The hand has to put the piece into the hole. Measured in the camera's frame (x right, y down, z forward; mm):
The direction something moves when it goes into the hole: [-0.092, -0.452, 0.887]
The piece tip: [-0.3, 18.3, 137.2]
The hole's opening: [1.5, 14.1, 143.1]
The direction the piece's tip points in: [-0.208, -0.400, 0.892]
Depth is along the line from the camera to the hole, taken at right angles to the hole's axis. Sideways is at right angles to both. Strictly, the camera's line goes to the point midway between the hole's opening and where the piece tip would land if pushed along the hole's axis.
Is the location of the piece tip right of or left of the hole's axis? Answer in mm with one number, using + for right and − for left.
-2.6

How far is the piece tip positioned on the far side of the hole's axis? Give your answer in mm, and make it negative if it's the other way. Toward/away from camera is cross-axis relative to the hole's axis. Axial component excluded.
+0.7

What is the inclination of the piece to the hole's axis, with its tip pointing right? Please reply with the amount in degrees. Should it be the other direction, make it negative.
-7

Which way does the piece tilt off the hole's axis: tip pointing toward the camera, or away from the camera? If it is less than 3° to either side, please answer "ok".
ok
